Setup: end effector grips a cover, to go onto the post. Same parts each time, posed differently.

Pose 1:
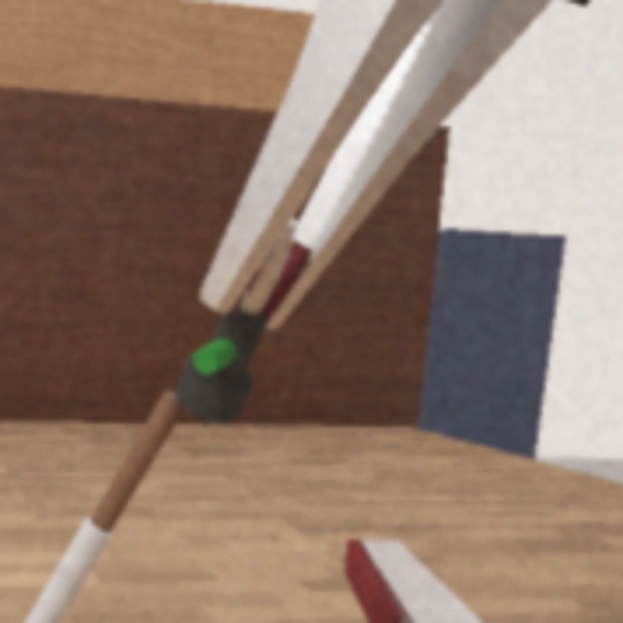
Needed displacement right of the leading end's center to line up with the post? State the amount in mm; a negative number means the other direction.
-7.4
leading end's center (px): x=206, y=403
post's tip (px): x=176, y=397
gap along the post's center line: 3.8 mm

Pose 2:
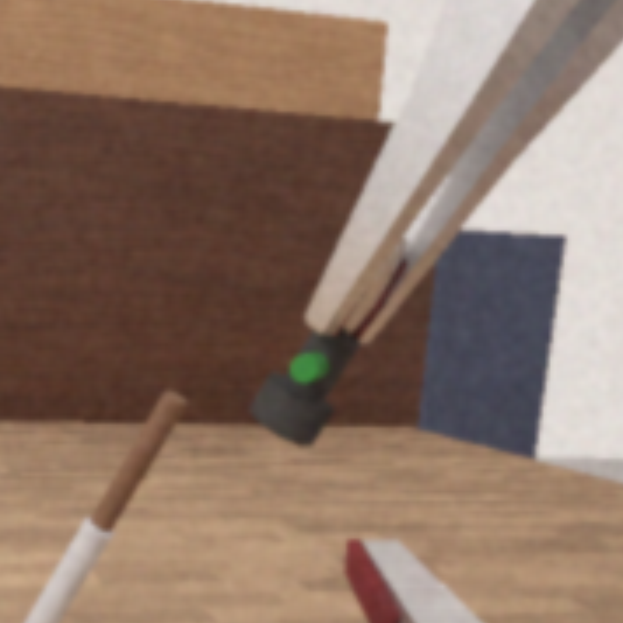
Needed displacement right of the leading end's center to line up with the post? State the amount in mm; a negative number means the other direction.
-25.5
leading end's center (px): x=280, y=426
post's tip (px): x=176, y=397
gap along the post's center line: 11.0 mm

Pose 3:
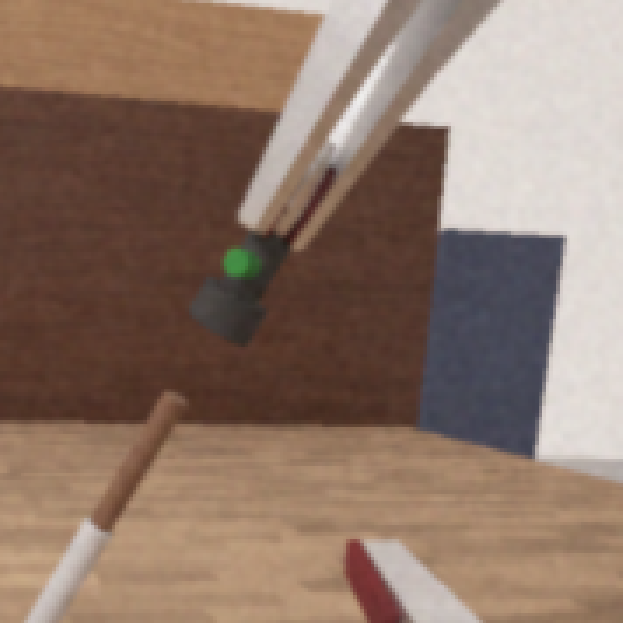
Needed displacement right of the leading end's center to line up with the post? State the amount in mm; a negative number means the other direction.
0.0
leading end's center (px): x=218, y=328
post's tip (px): x=176, y=397
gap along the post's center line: 20.5 mm

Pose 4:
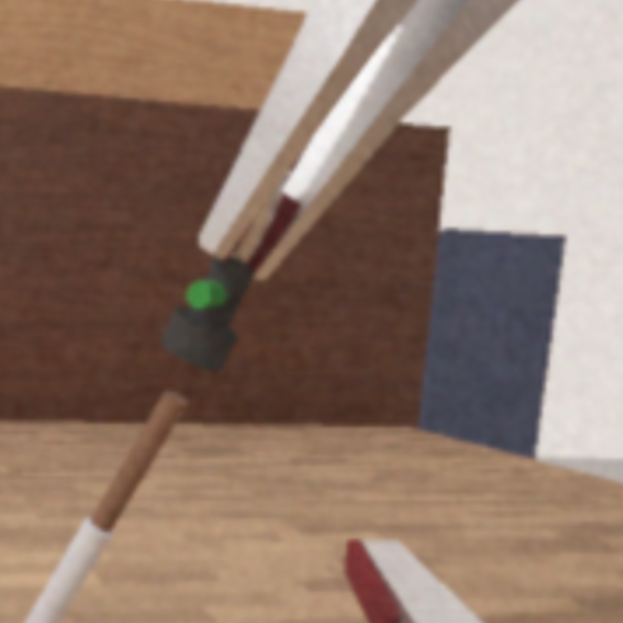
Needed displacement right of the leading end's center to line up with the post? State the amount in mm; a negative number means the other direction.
2.3
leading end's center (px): x=190, y=355
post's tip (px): x=176, y=397
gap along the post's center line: 10.9 mm

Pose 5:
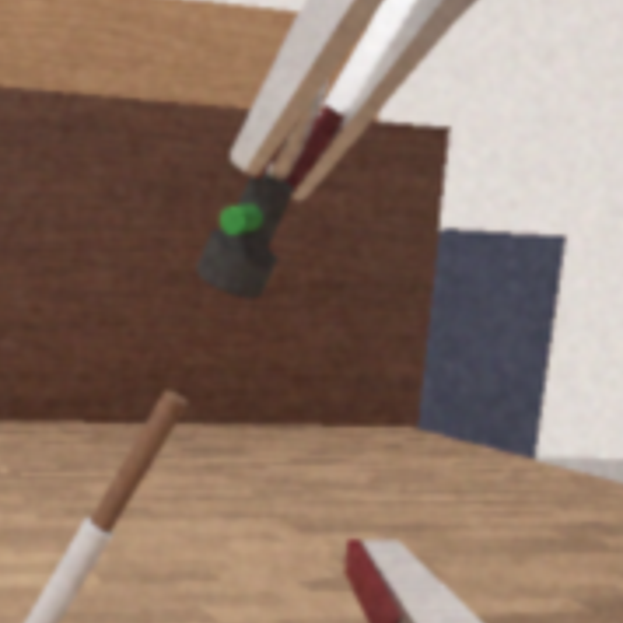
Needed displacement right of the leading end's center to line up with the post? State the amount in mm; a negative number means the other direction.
3.5
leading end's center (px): x=228, y=282
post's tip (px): x=176, y=397
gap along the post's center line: 31.3 mm

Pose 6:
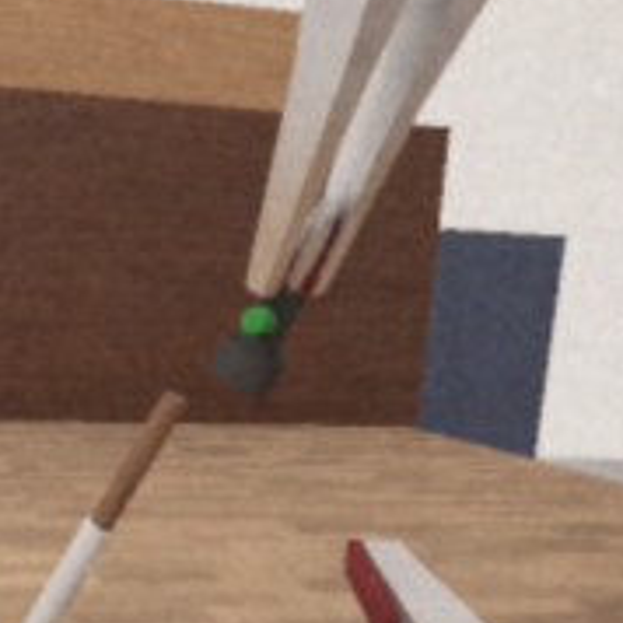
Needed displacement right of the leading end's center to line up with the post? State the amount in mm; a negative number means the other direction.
-11.6
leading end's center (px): x=238, y=382
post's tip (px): x=176, y=397
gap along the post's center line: 10.9 mm

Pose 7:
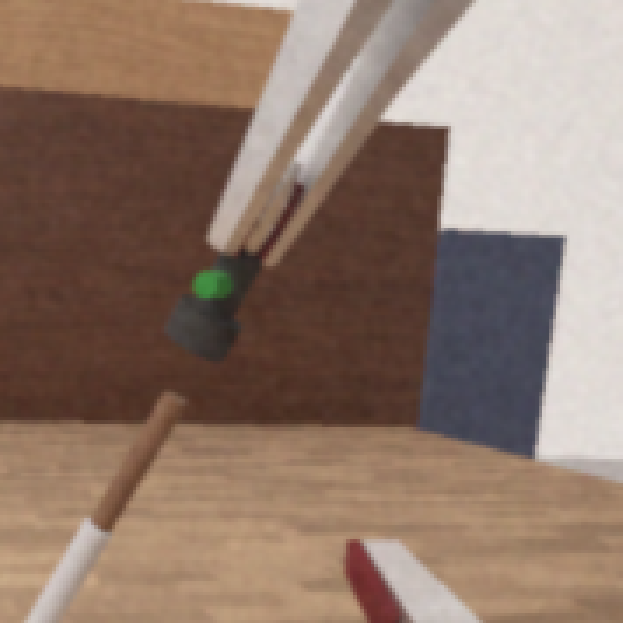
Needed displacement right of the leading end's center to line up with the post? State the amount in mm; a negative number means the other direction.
3.0
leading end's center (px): x=194, y=344
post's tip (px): x=176, y=397
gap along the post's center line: 13.5 mm

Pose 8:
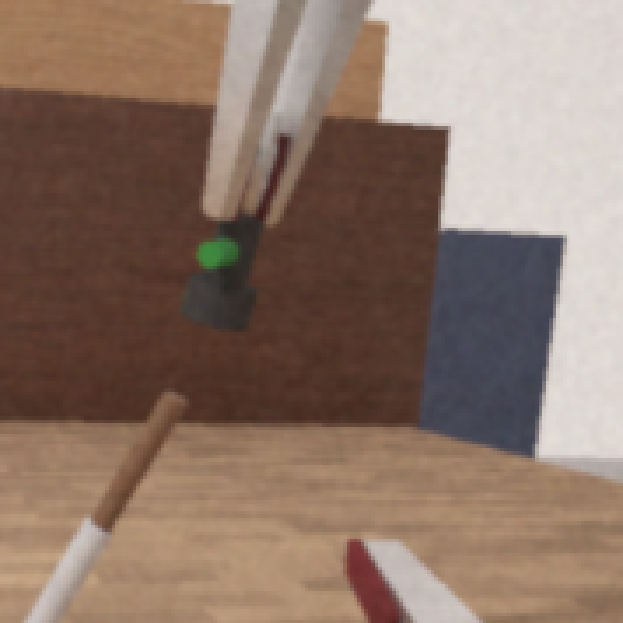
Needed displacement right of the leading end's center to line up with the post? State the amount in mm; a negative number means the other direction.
2.0
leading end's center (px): x=213, y=320
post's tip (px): x=176, y=397
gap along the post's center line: 21.4 mm
